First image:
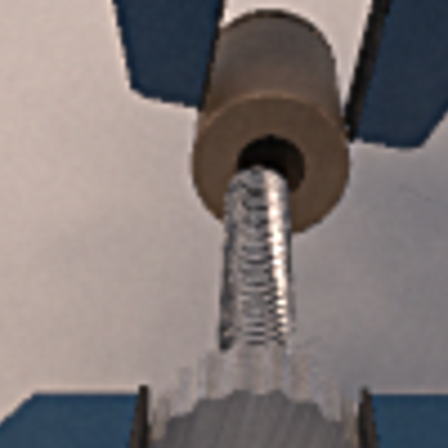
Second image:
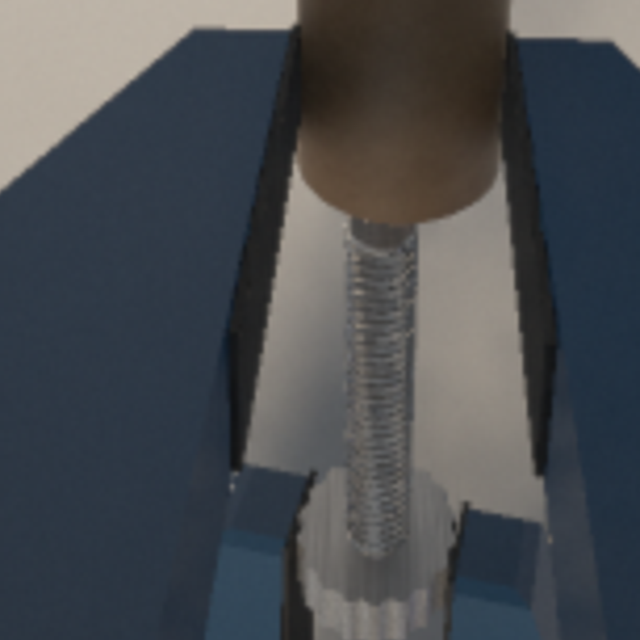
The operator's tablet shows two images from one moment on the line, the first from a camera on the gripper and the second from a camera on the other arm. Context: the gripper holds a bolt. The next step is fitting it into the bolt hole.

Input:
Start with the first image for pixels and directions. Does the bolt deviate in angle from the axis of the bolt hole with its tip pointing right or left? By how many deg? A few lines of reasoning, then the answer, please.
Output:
Tip at (258, 195)
30 mm back along its center line: (255, 389)
If it were straight, that would be at (255, 370)
The difference has a component of 0.6 px left
At about 13.95 px/mm, that's 0.6 / 13.95 = 0.0 mm
Its back end leans asin(0.0 / 30) = 0° that way
=> 0°
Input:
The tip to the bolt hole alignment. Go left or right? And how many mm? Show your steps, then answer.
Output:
Tip at (258, 195), bolt hole at (270, 168)
Gap along the axis ≈ 6.3 mm
Pushed straight in, it lands at (258, 168)
Its miss has a component of 12.4 px left
Scale that way ≈ 10.22 px/mm
Offset = 12.4 / 10.22 = 1.2 mm
=> right, 1.2 mm
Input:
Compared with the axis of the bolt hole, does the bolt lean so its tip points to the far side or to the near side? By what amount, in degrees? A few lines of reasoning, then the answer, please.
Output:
If it were straight, the bolt would be seen about 25° from end-on
It's seen about 28° from end-on
Its back end leans 28 - 25 = 3° to the far side, so its tip points to the near side
=> near side, 3°
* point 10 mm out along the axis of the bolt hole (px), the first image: (271, 211)
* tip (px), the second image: (382, 223)
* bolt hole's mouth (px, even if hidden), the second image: (399, 159)
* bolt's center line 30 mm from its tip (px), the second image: (378, 489)
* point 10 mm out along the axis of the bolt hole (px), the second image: (395, 264)
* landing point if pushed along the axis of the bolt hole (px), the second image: (384, 156)
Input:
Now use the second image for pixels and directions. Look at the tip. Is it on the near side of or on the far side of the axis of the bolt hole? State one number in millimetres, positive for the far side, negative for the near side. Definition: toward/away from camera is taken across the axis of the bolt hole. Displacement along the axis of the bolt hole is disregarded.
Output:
0.3
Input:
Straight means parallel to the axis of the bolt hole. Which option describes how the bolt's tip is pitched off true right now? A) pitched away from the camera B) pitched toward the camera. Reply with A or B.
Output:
B
